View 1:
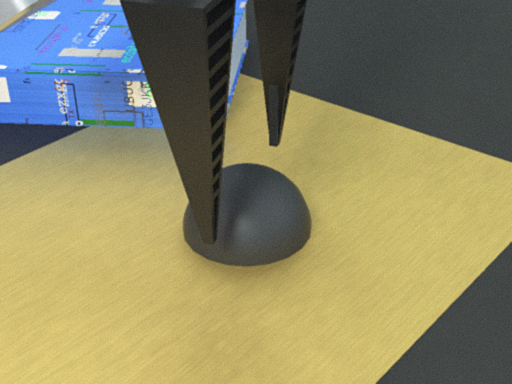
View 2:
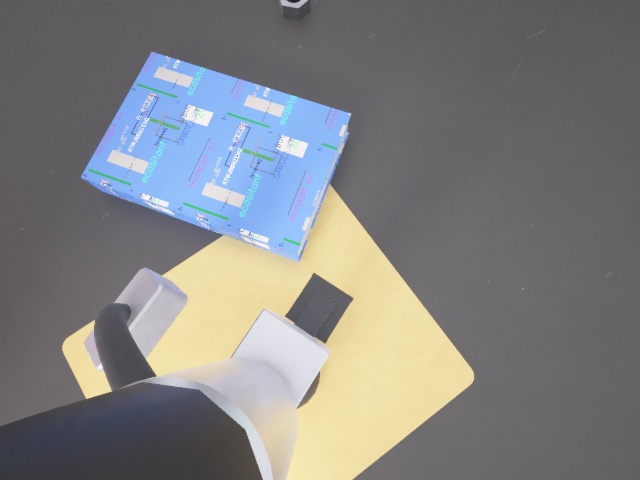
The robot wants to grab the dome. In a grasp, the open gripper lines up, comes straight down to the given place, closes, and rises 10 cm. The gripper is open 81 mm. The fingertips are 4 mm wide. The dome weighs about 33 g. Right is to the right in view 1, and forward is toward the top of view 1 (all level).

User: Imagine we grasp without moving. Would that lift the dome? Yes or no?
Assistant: No
